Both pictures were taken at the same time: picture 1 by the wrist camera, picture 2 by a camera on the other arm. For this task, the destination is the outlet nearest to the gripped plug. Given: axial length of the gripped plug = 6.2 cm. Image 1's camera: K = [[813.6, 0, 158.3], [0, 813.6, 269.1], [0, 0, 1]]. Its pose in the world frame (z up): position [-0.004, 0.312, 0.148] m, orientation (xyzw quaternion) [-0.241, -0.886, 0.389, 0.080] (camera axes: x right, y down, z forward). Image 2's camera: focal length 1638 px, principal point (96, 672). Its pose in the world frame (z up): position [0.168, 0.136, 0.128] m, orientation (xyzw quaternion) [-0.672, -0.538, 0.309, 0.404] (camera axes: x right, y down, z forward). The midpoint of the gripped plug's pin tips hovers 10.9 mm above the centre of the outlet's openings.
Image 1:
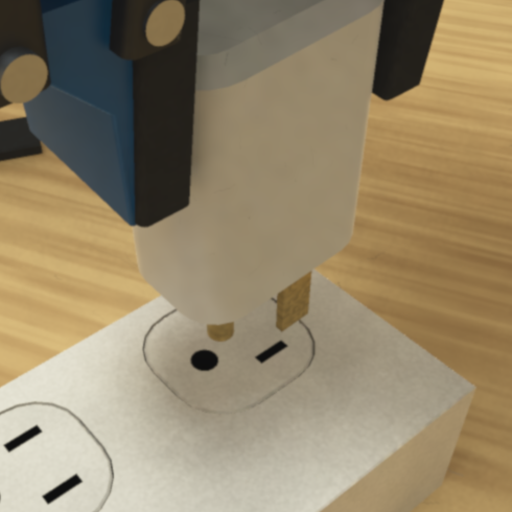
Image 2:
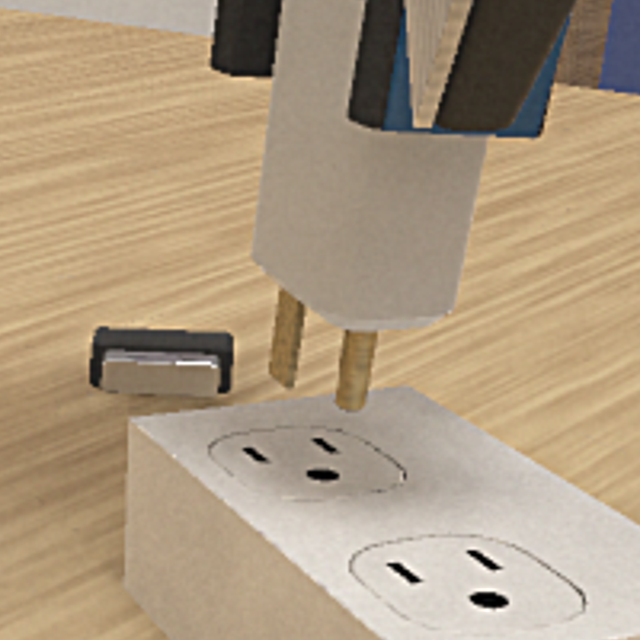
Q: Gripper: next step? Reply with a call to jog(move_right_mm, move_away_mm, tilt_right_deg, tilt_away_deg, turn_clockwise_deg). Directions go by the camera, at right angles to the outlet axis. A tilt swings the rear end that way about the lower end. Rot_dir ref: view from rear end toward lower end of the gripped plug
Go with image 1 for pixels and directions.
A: jog(-3.0, 2.5, 2, 4, 0)
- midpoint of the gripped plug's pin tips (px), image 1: (245, 315)
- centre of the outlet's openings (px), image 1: (228, 345)
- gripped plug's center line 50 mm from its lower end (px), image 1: (245, 75)
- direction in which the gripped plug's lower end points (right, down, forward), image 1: [0.08, 0.68, 0.73]
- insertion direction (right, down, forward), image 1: [0.04, 0.73, 0.68]
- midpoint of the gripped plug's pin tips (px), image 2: (331, 391)
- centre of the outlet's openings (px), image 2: (305, 461)
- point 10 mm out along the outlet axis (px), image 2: (310, 401)
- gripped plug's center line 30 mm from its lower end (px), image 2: (362, 200)
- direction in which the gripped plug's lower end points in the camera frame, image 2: [-0.08, 0.85, 0.53]
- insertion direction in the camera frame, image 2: [-0.02, 0.88, 0.48]
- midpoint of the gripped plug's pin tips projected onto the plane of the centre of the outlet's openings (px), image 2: (325, 457)
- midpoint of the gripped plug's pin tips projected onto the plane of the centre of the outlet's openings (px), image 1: (244, 355)
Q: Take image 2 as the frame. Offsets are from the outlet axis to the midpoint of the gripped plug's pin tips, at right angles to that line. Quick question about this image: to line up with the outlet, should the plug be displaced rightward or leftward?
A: It should be displaced leftward.
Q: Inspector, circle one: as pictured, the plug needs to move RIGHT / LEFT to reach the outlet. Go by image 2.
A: Left
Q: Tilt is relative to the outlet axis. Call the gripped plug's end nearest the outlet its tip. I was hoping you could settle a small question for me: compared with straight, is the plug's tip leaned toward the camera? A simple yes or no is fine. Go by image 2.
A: No
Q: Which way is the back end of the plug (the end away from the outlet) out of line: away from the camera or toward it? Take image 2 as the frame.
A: Toward it
